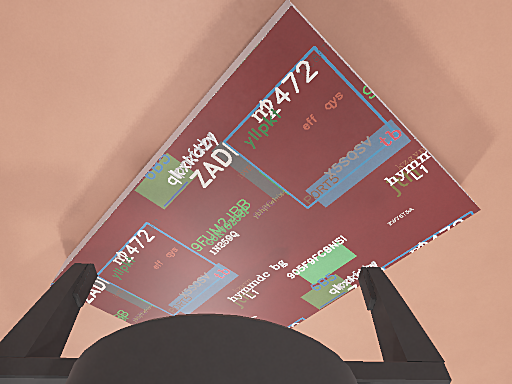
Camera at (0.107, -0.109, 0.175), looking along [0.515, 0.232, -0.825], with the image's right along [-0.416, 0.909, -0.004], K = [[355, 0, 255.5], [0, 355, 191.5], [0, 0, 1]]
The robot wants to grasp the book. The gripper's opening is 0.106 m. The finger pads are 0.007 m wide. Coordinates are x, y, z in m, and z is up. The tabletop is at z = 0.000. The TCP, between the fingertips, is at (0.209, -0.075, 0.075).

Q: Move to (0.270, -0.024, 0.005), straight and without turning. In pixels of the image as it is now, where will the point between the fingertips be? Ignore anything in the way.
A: (270, 272)

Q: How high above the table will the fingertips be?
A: 0.005 m

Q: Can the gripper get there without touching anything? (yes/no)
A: no
